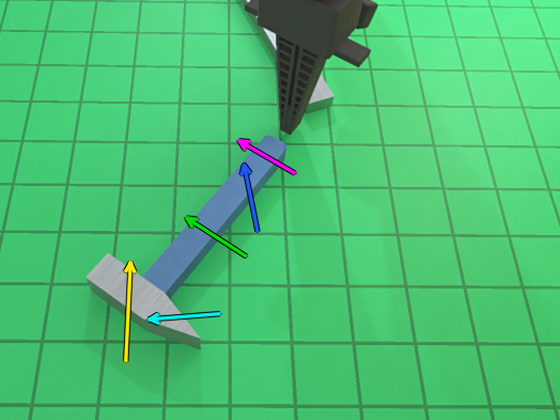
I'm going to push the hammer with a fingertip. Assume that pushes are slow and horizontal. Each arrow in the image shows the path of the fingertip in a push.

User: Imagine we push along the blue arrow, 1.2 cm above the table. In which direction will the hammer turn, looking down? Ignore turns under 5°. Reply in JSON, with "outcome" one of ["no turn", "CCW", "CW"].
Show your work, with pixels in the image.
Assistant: The push goes from (257, 230) to (244, 165).
In the image, it goes mostly up.
The center of mass is at (147, 290).
The push's line passes right of the center of mass.
Pushing up, right of the center of mass, turns it counterclockwise.
Answer: {"outcome": "CCW"}
